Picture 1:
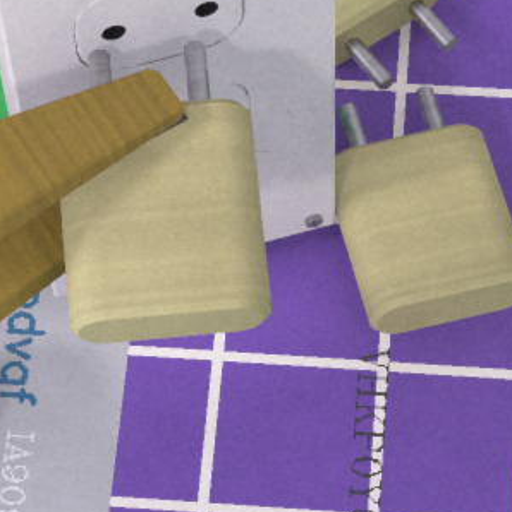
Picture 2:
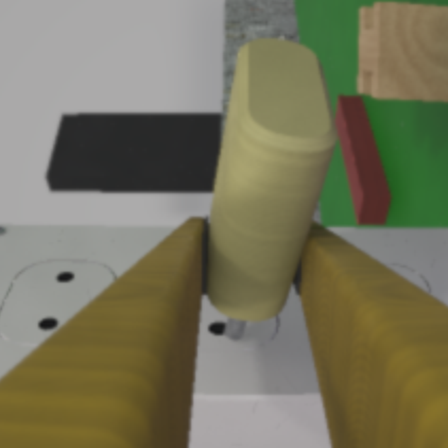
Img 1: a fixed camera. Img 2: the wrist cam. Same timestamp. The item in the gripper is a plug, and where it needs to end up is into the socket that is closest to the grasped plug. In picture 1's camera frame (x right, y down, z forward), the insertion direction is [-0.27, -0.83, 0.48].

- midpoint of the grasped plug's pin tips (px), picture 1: (146, 48)
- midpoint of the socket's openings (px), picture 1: (160, 21)
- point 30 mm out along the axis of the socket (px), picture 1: (200, 144)
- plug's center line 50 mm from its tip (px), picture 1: (167, 284)
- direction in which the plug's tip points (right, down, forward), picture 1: [-0.09, -0.93, 0.36]
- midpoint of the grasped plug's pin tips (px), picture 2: (234, 302)
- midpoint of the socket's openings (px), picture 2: (219, 302)
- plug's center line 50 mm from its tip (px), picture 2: (276, 121)
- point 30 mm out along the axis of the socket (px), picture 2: (219, 193)
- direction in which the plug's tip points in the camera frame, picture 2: [-0.15, 0.75, 0.65]
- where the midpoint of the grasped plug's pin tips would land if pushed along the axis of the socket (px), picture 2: (234, 313)
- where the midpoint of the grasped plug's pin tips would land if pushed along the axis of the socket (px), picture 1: (142, 35)

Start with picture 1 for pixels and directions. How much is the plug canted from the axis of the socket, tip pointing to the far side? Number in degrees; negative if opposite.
-7.1

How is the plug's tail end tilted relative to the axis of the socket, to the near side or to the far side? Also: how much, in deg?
far side, 7.1 deg

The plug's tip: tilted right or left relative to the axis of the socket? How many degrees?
right, 11.5 deg

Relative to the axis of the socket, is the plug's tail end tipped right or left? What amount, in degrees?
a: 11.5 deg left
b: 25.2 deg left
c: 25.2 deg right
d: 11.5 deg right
a

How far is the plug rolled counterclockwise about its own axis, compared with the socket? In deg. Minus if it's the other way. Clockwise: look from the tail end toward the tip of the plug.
0.0

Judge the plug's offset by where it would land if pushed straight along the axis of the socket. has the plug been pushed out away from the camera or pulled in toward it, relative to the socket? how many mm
pushed out away from the camera, 3.0 mm

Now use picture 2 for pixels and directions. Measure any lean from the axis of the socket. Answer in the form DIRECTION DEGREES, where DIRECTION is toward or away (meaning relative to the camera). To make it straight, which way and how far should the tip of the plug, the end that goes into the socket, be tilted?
toward 10.7

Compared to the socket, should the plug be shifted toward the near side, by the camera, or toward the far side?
Toward the far side, 3.9 mm.
